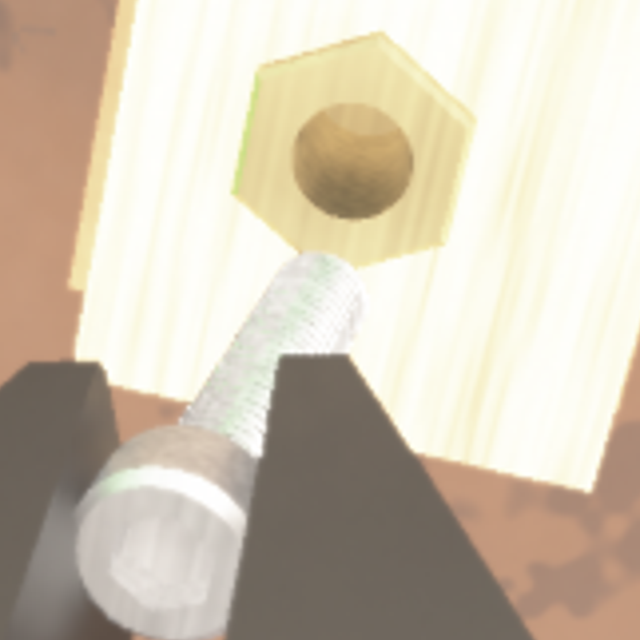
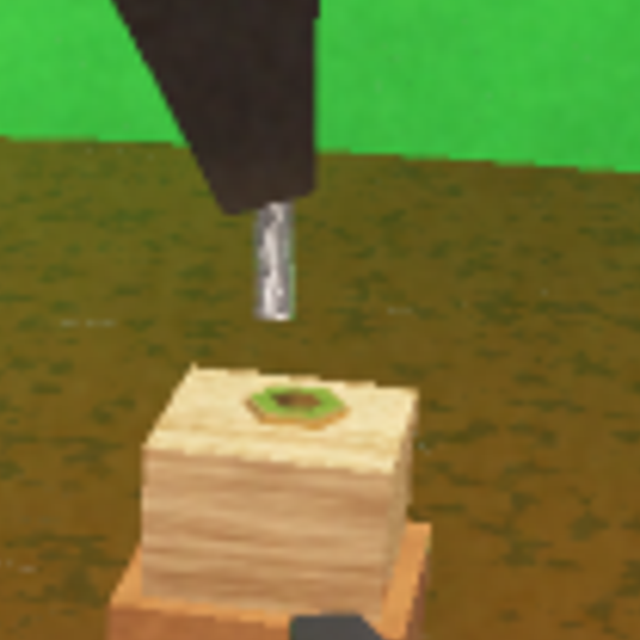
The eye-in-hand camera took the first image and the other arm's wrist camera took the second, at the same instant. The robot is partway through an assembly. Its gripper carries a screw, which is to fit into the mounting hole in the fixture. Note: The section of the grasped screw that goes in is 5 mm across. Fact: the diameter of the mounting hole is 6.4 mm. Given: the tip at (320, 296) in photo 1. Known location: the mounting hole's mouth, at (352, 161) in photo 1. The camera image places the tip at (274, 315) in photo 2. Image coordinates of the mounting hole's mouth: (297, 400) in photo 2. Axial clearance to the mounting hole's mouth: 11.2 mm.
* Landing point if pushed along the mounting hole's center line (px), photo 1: (337, 222)
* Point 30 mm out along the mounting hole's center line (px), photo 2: (309, 174)
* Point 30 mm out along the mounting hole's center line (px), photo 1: (304, 383)
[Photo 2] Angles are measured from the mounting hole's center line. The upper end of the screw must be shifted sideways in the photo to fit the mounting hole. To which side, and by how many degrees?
Right, 3°
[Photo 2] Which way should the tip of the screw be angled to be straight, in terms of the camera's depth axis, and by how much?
Away from the camera, 9°
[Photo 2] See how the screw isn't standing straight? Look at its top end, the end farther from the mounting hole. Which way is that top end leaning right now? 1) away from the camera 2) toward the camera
1
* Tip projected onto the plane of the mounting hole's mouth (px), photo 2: (270, 397)
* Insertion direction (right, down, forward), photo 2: [-0.03, 0.87, 0.49]
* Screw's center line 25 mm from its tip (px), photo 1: (172, 545)
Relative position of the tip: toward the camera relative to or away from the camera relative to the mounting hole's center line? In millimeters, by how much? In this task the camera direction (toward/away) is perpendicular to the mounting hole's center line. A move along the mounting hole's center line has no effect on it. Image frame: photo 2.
Away, 0.6 mm
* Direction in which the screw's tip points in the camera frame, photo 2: [0.02, 0.94, 0.35]
